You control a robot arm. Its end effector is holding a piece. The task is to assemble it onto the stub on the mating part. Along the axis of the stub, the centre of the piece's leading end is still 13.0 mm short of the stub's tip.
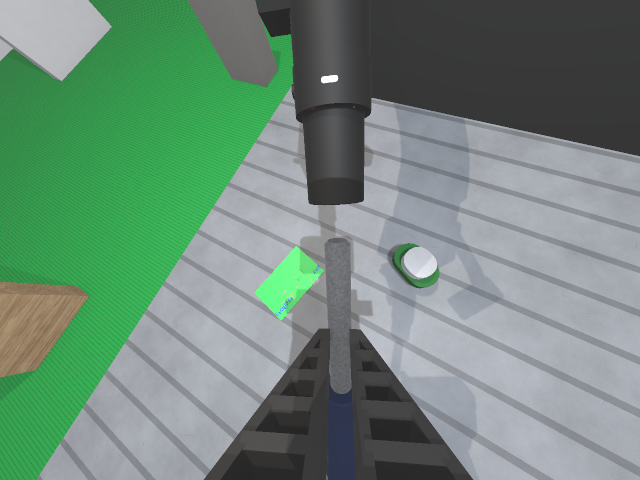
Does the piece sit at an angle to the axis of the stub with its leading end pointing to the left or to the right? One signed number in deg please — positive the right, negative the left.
0

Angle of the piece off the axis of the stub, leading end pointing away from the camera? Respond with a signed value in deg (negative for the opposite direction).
0
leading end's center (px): (336, 201)
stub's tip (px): (337, 240)
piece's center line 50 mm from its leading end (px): (329, 9)
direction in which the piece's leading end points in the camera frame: [0.06, 0.96, 0.27]
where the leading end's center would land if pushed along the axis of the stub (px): (337, 240)
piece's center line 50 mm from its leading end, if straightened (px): (330, 10)
